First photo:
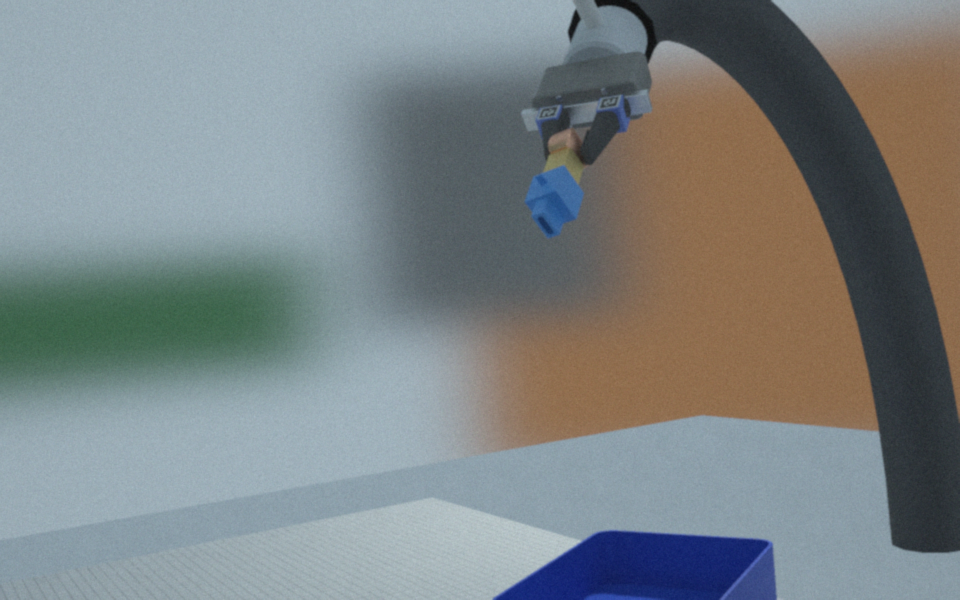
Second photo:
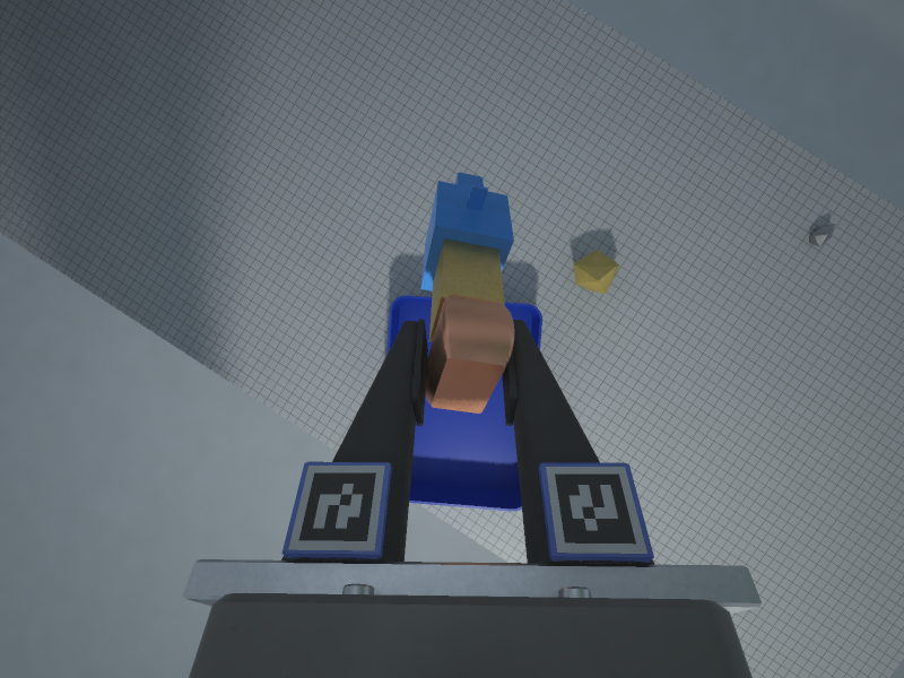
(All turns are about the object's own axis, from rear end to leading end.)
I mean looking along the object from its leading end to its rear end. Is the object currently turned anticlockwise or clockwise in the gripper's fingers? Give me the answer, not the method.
Anticlockwise
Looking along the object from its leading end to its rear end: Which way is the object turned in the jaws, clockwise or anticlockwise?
Anticlockwise
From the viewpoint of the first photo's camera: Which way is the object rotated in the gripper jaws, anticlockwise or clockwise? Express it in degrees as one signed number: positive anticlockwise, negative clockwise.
14
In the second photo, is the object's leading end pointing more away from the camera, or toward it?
Away
